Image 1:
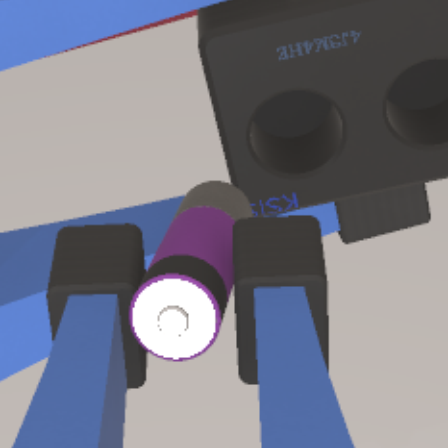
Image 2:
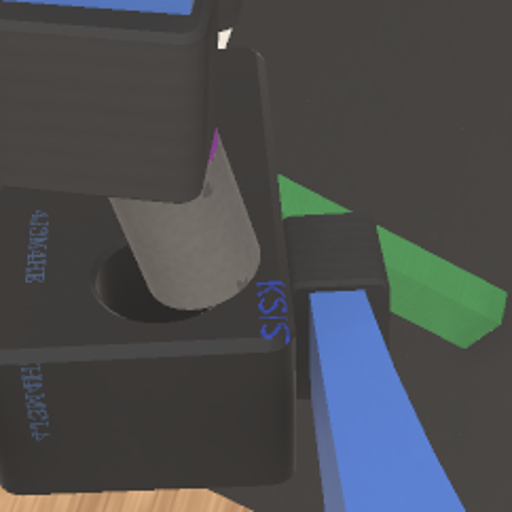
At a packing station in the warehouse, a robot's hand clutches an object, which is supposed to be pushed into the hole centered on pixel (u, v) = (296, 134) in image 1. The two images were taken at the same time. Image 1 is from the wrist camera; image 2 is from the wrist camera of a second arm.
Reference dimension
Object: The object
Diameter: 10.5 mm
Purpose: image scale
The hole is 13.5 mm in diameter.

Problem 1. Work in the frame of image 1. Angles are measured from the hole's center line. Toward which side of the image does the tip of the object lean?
Right
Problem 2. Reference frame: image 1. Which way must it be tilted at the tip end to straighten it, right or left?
left
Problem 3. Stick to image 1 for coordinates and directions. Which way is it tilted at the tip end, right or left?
right
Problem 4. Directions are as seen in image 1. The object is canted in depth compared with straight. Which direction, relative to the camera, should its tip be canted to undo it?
Toward the camera
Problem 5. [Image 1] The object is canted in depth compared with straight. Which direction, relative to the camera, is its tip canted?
Away from the camera
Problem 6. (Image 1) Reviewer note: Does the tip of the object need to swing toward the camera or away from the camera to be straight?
The tip needs to swing 13° toward the camera.
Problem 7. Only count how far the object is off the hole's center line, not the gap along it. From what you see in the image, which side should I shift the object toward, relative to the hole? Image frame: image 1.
The right
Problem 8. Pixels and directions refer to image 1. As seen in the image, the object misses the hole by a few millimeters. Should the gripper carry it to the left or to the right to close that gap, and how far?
To the right, 12.9 mm
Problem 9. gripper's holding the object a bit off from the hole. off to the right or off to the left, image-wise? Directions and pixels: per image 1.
to the left
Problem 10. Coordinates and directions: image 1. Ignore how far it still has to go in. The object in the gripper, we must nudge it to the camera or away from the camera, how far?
To the camera, 5.7 mm.
